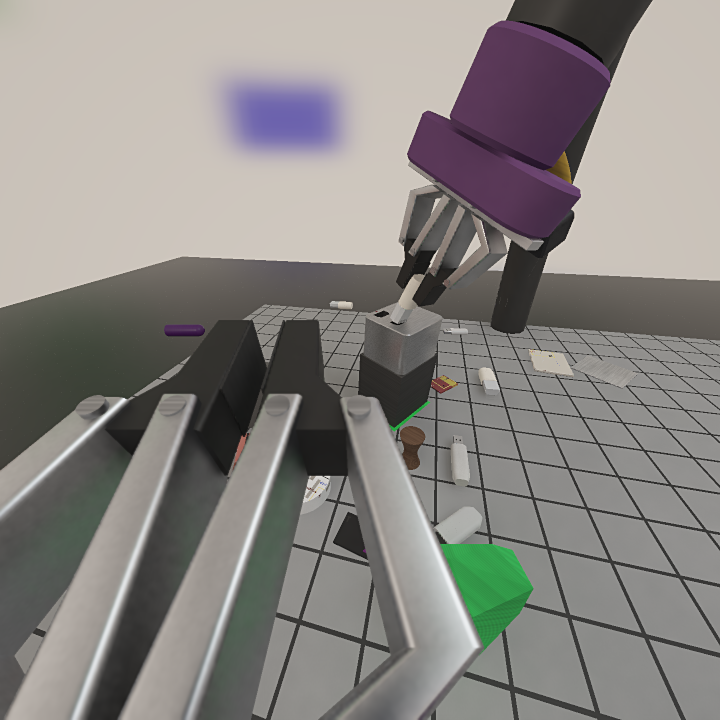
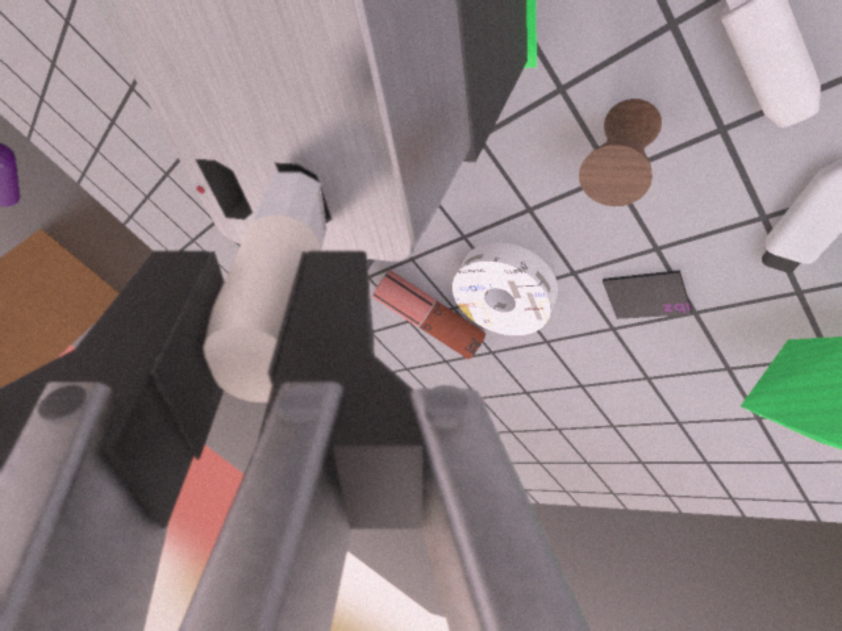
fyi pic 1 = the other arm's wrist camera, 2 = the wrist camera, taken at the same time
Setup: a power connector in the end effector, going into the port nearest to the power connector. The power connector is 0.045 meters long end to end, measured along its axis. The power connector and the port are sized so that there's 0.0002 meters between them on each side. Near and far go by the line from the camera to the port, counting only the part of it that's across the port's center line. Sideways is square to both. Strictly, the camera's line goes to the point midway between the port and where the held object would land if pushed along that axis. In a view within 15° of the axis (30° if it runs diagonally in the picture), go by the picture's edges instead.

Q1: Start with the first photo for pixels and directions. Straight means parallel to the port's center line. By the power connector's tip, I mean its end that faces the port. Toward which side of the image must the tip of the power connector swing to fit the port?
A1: Right

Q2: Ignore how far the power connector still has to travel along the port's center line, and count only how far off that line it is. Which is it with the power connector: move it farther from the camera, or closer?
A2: Move it farther from the camera, 0.7 mm.

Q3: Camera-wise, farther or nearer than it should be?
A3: Nearer

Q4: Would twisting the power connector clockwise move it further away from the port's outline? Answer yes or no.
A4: Yes

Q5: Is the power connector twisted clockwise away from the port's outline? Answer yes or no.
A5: Yes

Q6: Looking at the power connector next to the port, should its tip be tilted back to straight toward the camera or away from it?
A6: Its tip should be tilted back toward the camera.
